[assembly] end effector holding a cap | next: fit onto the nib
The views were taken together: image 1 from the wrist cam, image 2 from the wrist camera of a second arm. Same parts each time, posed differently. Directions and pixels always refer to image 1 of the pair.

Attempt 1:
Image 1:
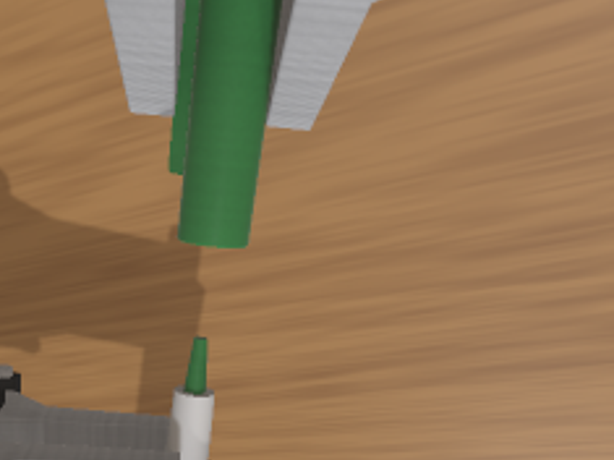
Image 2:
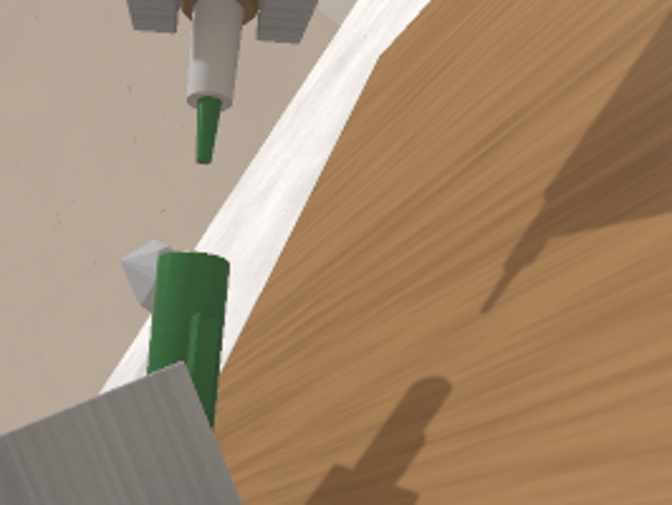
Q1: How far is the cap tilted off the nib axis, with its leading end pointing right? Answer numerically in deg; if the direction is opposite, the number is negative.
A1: 0
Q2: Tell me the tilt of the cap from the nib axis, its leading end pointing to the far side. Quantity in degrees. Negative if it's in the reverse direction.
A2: 0
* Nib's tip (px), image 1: [201, 338]
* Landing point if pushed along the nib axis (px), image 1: [201, 338]

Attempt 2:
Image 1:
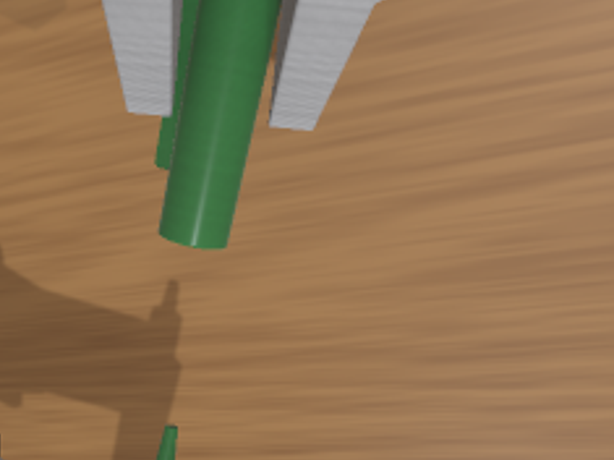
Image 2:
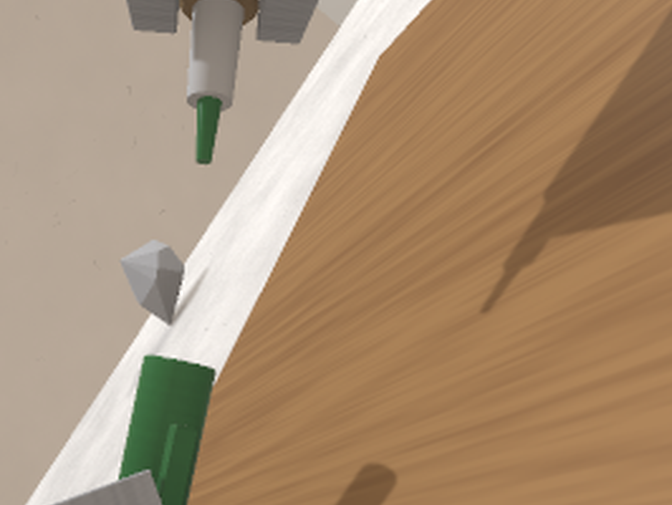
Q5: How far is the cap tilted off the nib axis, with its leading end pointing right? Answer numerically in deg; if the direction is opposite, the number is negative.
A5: -1
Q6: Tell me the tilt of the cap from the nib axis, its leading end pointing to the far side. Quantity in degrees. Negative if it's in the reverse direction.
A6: 6
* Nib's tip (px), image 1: [171, 426]
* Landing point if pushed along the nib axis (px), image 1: [159, 425]

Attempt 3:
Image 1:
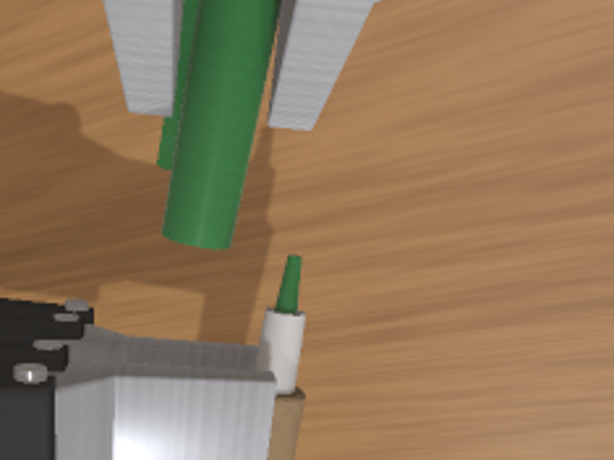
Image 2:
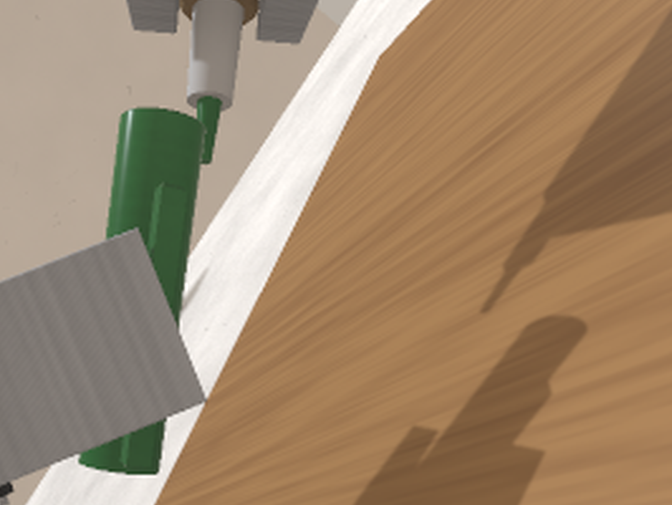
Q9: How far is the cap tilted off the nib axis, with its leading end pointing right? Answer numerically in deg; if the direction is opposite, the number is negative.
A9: -5
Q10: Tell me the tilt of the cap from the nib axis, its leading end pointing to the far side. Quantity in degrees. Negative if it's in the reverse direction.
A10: 2
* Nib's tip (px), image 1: [295, 255]
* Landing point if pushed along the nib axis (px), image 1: [194, 249]

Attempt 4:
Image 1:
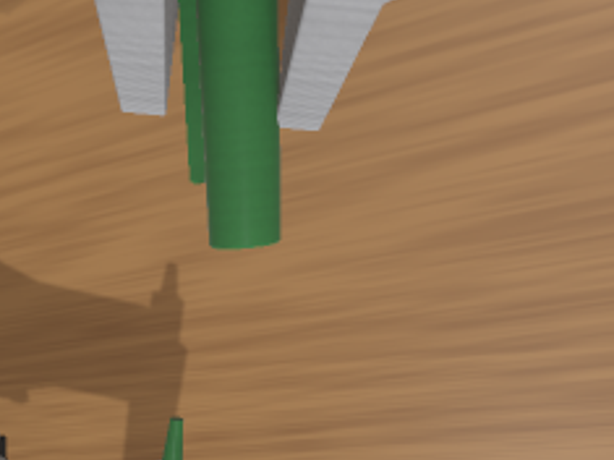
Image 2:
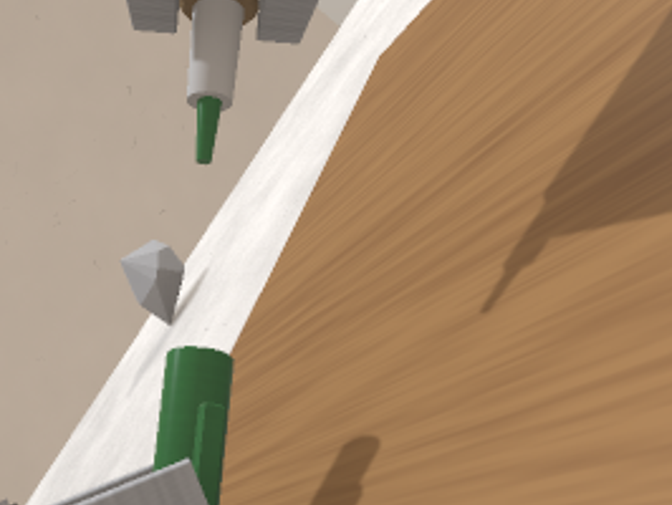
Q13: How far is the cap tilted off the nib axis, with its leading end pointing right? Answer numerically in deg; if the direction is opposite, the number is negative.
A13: 11
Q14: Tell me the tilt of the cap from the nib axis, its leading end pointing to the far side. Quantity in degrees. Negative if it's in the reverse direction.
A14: 1
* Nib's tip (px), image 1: [176, 418]
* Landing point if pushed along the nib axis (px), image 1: [220, 418]

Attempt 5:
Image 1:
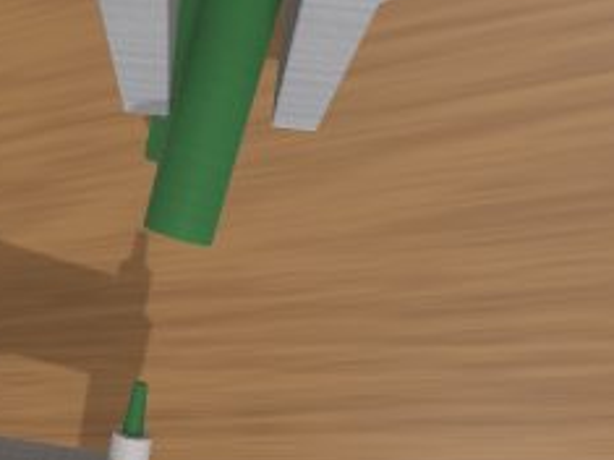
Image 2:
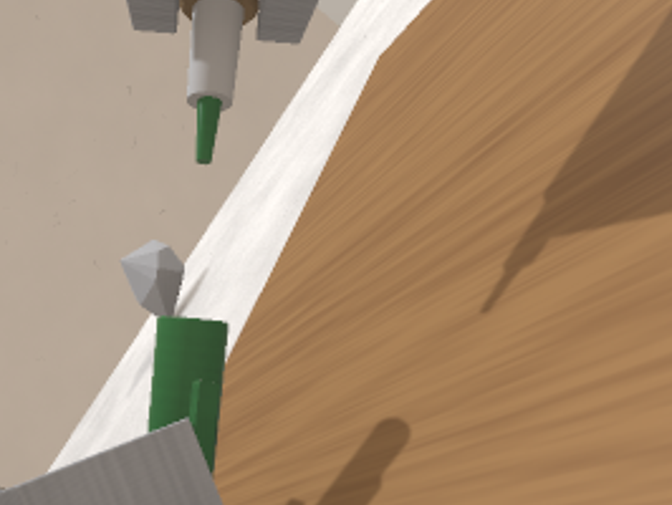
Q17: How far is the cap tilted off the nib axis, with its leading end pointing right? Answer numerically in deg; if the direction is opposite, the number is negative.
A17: -5
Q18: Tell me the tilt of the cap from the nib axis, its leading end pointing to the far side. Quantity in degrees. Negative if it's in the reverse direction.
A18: 0
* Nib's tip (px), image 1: [141, 383]
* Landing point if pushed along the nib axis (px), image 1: [151, 383]
